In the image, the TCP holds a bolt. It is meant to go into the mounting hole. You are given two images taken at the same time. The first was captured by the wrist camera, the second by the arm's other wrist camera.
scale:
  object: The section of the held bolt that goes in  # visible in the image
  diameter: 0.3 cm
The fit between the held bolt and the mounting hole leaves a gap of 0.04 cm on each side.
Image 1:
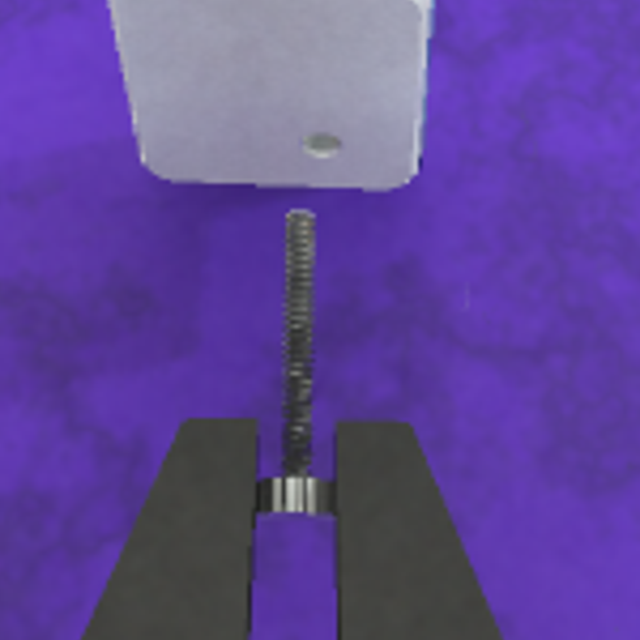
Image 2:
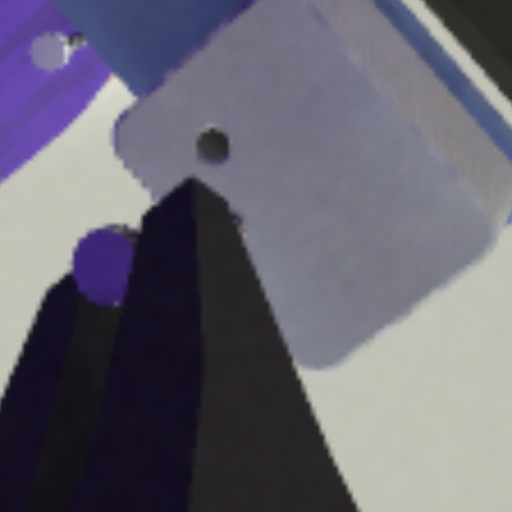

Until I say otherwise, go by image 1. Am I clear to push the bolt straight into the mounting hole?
No. Tilt the bolt's tail end 3 degrees left and 13 degrees closer to the camera, pivoting on its leading end. Shift the bolt 1.6 mm right and 7.6 mm farther from the camera. Then slide it straight in.
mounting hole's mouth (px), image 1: (321, 145)
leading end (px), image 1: (300, 215)
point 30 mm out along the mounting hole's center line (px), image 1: (304, 441)
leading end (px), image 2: (234, 225)
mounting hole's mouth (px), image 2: (211, 146)
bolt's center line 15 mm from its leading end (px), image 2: (164, 248)
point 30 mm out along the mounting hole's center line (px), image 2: (116, 229)
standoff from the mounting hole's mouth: 11.8 mm
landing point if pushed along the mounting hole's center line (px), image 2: (265, 192)
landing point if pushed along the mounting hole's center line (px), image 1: (307, 105)
